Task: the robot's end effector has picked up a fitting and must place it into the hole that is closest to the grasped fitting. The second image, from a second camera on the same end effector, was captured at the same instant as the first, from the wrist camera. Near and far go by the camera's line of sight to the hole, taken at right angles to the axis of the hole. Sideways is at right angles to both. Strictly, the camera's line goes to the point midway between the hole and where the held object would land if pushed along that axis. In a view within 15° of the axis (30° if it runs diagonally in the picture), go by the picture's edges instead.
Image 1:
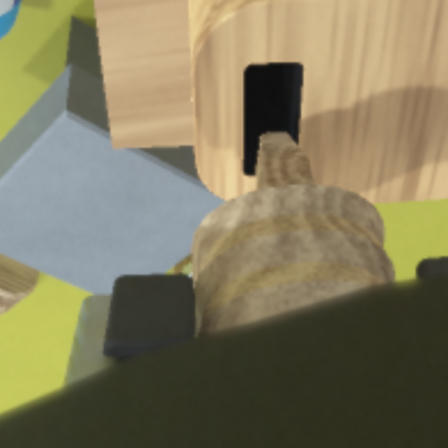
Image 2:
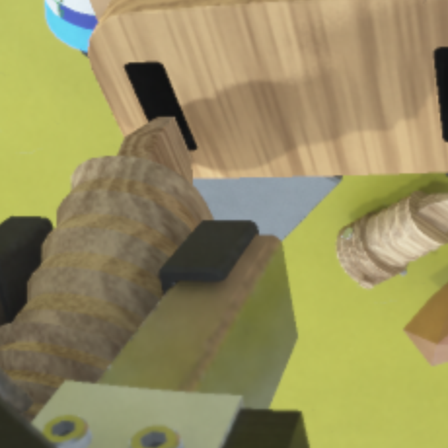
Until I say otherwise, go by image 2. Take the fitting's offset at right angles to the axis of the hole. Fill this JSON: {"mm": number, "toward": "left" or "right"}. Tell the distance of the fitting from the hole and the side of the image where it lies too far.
{"mm": 3.7, "toward": "right"}
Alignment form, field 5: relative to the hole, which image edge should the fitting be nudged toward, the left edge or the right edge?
Left edge
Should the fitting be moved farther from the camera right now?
No
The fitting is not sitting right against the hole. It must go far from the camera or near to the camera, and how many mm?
Near to the camera, by 4.9 mm.
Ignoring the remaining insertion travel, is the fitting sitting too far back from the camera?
Yes.
